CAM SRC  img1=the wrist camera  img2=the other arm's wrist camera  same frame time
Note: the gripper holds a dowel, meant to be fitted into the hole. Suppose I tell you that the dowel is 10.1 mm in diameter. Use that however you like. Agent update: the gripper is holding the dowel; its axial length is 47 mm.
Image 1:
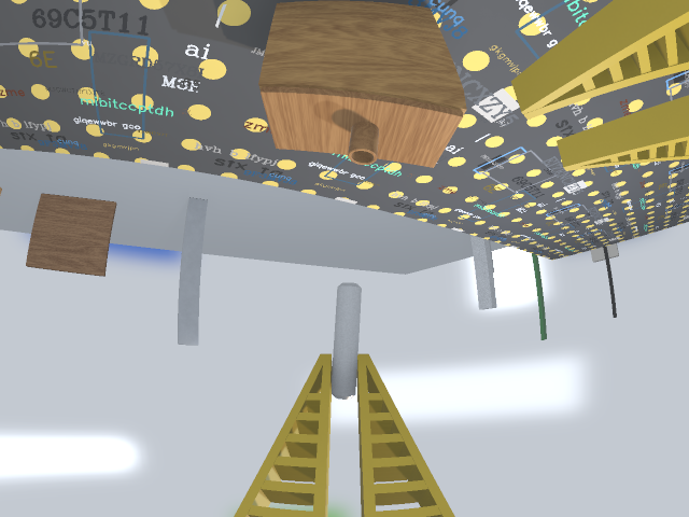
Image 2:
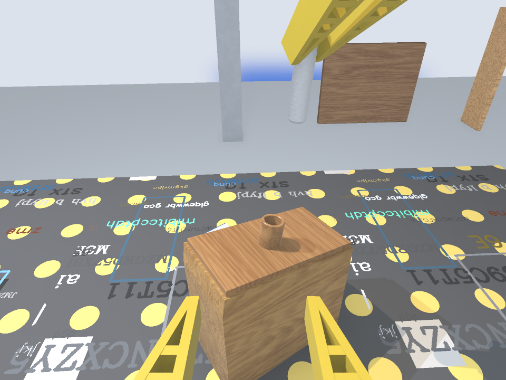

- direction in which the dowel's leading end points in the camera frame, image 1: [0.06, -0.97, 0.24]
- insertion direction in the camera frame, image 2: [-0.11, 0.88, 0.47]
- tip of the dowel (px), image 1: [349, 283]
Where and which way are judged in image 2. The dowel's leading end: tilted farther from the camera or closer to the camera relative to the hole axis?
farther
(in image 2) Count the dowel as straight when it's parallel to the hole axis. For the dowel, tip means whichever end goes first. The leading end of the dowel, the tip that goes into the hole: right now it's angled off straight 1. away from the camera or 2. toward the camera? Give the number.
1
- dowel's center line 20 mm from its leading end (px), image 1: [346, 332]
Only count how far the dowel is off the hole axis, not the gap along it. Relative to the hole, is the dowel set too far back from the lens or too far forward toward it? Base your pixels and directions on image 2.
Too far forward toward the lens, 4.0 mm.
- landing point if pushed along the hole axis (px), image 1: [363, 152]
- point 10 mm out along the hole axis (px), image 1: [360, 174]
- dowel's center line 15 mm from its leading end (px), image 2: [300, 92]
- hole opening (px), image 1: [362, 157]
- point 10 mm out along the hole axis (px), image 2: [275, 206]
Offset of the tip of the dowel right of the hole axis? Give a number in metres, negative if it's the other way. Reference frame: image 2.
+0.0032
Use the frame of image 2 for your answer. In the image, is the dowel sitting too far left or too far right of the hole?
Right
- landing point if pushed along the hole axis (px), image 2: [278, 224]
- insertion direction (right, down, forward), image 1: [0.11, -0.96, 0.24]
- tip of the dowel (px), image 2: [296, 121]
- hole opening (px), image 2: [273, 219]
